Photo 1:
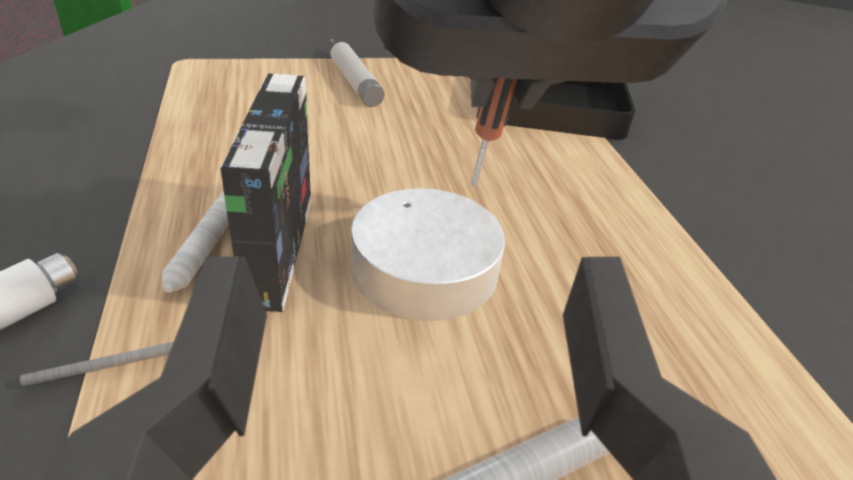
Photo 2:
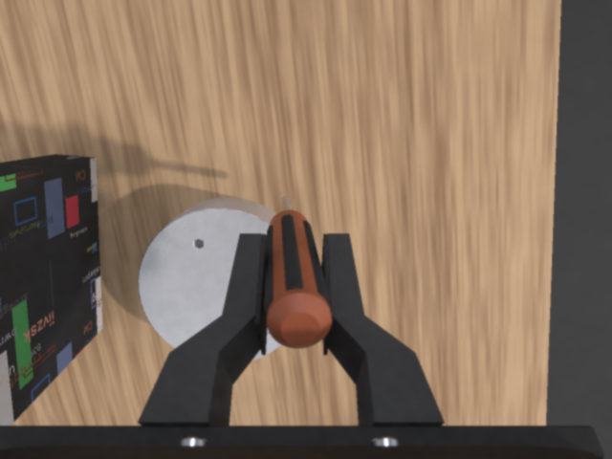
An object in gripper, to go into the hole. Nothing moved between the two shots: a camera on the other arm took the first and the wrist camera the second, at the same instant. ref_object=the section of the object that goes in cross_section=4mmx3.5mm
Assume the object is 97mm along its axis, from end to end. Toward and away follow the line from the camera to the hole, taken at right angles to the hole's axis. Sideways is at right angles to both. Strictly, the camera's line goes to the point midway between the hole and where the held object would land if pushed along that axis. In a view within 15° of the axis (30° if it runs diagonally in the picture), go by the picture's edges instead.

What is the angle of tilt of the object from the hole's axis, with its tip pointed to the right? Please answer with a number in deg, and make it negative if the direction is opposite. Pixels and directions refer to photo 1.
-5

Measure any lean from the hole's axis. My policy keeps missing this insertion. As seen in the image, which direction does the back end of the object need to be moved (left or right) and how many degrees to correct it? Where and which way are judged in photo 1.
Left, 5 degrees

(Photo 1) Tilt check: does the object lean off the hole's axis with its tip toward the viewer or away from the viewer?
away

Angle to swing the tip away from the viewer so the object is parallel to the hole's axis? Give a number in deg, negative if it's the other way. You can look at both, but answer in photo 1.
-5

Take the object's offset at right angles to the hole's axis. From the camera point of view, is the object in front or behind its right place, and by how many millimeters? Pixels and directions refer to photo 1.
Behind, 26.9 mm

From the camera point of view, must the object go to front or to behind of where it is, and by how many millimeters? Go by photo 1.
To front, 26.9 mm

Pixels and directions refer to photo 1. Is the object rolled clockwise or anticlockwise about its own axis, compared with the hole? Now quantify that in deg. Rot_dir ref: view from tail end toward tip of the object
Unclear from this view: somewhere between 17 degrees clockwise and 11 degrees anticlockwise. A closer look or another angle would help.

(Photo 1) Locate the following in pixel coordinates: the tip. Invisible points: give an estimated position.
x=473, y=184

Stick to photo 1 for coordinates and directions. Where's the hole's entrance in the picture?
x=406, y=204

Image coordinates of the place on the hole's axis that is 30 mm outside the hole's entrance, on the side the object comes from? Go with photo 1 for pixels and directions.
x=410, y=156

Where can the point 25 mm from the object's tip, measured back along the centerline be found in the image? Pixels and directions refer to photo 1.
x=483, y=148

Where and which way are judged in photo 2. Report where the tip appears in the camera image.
x=285, y=199

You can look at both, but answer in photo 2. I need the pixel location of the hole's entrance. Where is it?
x=198, y=244

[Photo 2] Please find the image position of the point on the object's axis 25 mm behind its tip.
x=287, y=218

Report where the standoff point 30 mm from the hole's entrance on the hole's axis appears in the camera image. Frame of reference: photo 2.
x=179, y=267

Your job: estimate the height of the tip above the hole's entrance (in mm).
0.3 mm

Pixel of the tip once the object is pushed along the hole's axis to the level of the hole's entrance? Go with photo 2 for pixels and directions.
x=285, y=199

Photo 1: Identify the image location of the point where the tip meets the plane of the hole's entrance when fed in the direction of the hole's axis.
x=473, y=185

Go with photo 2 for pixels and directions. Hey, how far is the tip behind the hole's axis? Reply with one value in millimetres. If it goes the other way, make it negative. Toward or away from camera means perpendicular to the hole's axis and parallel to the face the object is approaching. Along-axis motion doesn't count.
-37.9
